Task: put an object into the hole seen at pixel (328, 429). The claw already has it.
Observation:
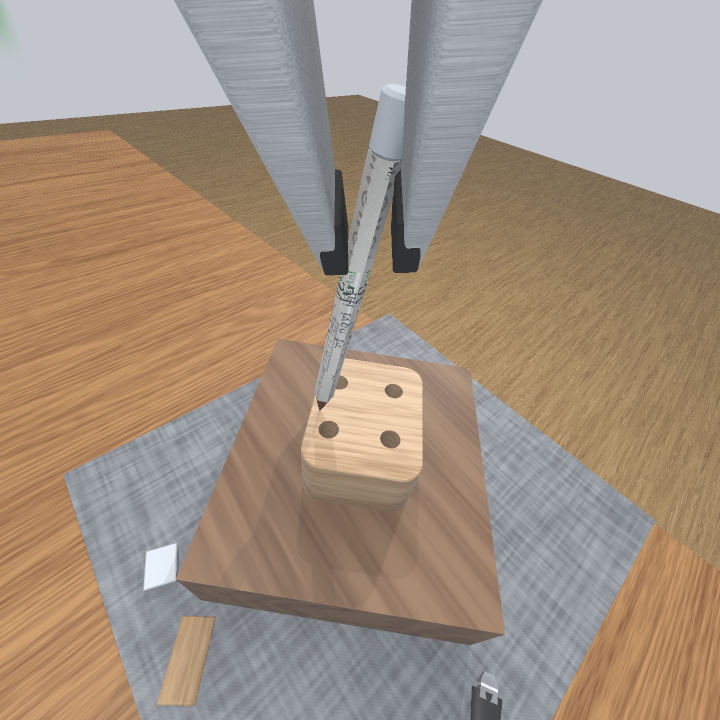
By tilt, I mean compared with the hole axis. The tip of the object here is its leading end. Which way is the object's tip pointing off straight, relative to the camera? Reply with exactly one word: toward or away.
away
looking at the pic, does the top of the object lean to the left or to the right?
right
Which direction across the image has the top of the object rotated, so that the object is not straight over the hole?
Right
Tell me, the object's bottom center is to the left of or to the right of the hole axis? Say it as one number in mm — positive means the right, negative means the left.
-5.0
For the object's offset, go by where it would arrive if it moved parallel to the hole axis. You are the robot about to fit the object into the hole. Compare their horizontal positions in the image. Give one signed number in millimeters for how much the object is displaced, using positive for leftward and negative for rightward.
+5.0 mm
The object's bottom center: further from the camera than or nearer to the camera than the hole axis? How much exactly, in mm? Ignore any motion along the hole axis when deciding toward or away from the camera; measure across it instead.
11.8 mm further
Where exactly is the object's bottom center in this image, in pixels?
(319, 409)
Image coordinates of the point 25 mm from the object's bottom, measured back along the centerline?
(327, 382)
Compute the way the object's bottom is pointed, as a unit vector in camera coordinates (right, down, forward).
[-0.22, 0.63, 0.74]
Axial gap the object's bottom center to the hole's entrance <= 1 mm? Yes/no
Yes
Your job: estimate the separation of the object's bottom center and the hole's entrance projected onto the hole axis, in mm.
0.2
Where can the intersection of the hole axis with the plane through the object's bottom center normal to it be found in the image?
(328, 429)
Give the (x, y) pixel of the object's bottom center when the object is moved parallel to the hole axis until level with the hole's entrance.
(319, 409)
